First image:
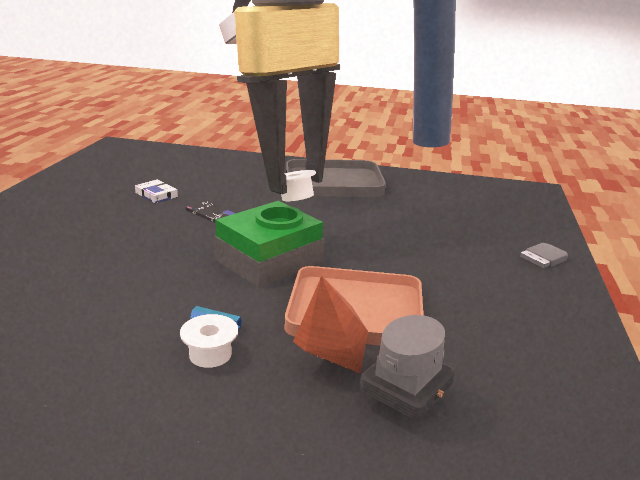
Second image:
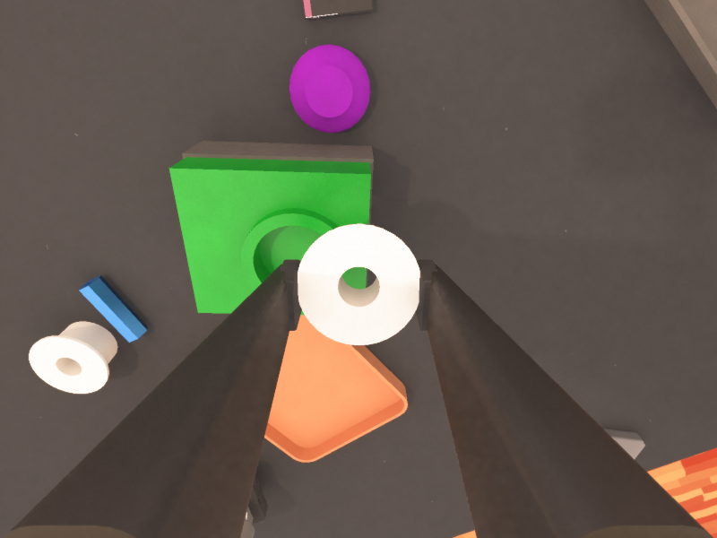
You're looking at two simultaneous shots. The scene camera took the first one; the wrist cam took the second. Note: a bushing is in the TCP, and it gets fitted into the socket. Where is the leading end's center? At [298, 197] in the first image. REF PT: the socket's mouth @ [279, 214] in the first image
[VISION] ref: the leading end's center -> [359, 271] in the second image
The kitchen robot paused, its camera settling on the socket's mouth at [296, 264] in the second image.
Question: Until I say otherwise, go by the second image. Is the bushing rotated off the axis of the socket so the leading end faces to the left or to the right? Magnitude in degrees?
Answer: right, 3°
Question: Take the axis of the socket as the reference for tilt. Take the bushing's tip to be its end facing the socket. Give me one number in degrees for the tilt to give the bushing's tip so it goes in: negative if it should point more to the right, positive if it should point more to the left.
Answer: +3°
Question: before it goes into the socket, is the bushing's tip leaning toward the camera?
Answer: no
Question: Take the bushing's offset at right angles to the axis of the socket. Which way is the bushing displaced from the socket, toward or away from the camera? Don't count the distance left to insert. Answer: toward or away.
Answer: toward
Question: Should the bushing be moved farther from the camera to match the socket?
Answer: Yes
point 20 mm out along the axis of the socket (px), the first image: [279, 196]
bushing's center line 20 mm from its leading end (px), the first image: [294, 179]
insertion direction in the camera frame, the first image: [-0.04, 0.89, 0.45]
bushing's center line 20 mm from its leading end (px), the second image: [359, 283]
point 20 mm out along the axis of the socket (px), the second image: [289, 287]
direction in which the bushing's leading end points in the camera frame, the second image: [0.01, -0.23, 0.97]
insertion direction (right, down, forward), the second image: [0.00, -0.49, 0.87]
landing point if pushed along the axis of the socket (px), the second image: [359, 259]
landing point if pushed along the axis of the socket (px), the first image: [297, 206]
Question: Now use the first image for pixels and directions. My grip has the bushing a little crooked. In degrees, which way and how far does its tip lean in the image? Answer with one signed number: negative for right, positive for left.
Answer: -11°
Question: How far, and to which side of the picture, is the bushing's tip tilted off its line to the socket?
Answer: 11° to the right
